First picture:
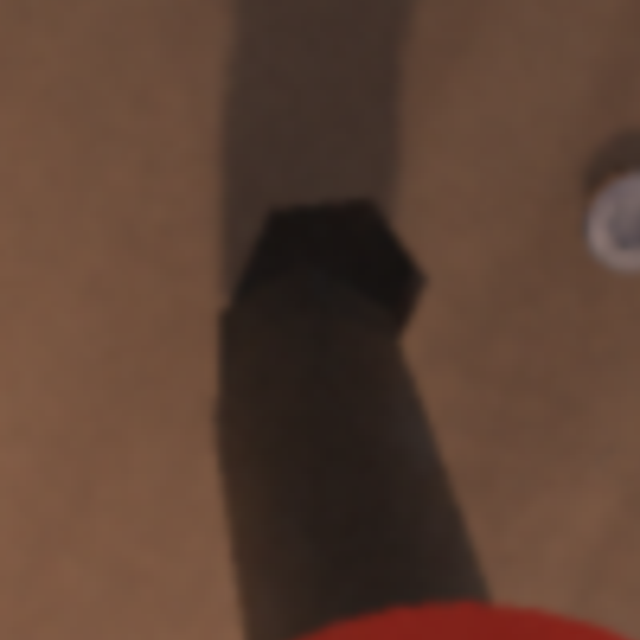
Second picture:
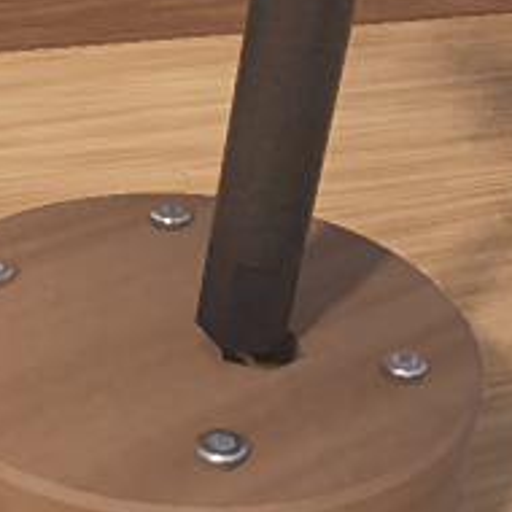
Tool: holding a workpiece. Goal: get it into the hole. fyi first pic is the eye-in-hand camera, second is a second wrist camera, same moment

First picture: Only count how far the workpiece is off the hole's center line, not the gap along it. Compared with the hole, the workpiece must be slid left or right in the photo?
Right
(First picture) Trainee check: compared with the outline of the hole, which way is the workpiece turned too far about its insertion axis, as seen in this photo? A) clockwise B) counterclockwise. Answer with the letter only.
B
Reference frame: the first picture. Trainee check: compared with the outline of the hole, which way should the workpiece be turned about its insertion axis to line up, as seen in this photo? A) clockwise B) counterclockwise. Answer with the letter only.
A
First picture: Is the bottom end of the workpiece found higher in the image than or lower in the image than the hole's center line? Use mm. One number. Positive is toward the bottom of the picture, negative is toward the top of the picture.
2.4
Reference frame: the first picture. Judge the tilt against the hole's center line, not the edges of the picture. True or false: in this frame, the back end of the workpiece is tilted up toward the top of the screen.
False
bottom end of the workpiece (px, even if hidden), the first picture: [301, 357]
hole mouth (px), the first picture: [328, 291]
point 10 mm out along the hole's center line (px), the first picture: [323, 337]
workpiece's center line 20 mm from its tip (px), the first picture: [334, 489]
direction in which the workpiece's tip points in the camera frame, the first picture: [0.00, -0.45, 0.89]
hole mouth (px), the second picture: [259, 345]
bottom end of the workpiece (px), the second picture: [240, 330]
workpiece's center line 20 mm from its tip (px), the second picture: [276, 143]
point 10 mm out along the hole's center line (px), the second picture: [270, 253]
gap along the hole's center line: 2.6 mm
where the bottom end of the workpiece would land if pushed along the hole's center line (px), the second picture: [238, 354]
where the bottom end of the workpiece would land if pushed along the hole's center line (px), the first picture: [303, 345]
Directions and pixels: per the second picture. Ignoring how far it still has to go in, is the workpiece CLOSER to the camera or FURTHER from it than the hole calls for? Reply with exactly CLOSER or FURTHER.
CLOSER
